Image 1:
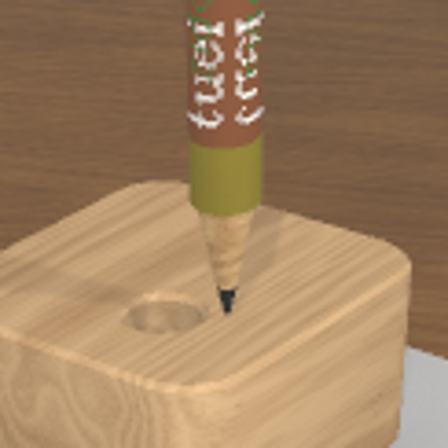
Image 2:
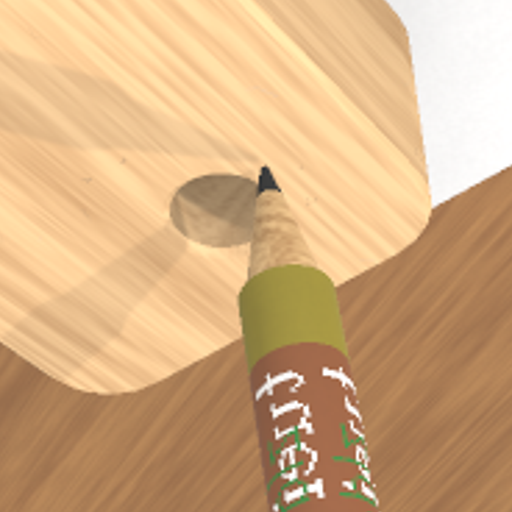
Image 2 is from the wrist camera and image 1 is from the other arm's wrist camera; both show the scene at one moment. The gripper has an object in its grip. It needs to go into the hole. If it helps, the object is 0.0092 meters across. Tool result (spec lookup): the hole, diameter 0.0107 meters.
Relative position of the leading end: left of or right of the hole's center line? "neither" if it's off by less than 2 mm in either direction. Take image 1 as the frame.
Right

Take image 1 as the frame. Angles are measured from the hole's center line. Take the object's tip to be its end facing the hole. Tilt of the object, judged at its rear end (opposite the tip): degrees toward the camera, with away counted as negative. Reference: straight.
6°

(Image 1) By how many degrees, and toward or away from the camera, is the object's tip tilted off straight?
6 degrees, away from the camera.

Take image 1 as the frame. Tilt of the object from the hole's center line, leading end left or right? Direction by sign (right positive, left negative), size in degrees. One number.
1

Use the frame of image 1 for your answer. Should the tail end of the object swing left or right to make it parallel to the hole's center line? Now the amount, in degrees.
1° right

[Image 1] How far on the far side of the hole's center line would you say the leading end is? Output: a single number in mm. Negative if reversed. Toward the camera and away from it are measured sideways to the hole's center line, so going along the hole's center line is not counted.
-2.4

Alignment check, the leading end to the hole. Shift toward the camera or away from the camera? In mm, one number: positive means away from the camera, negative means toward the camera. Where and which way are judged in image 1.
2.4
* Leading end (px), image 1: (227, 312)
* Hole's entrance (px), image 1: (163, 312)
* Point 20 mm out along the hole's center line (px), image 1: (162, 169)
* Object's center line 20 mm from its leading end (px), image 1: (225, 175)
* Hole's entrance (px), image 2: (221, 217)
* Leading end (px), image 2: (264, 169)
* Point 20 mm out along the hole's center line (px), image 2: (224, 363)
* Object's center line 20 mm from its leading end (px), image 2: (291, 323)
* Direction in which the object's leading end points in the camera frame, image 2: [-0.20, -0.78, 0.59]
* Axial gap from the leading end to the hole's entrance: 1.1 mm
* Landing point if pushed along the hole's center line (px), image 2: (264, 162)
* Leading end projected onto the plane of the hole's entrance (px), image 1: (226, 319)

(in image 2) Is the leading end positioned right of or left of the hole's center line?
Right

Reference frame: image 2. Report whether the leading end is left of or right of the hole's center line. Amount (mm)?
4.5 mm right
